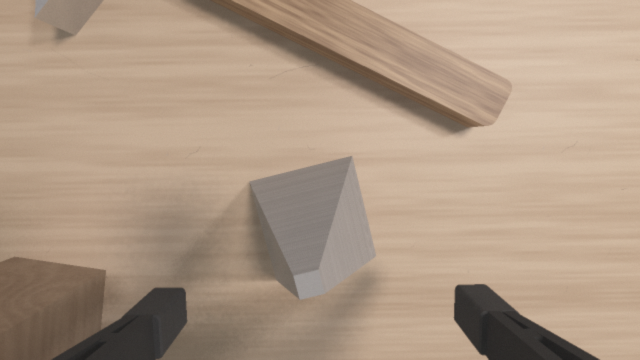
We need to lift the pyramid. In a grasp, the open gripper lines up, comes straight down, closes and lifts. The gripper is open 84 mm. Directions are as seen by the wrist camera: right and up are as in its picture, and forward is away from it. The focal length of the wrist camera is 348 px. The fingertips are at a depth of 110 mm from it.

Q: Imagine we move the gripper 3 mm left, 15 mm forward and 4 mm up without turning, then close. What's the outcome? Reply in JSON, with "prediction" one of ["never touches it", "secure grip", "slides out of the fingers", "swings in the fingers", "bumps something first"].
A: {"prediction": "secure grip"}

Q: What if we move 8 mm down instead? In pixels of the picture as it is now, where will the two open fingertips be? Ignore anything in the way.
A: [187, 331] and [453, 328]
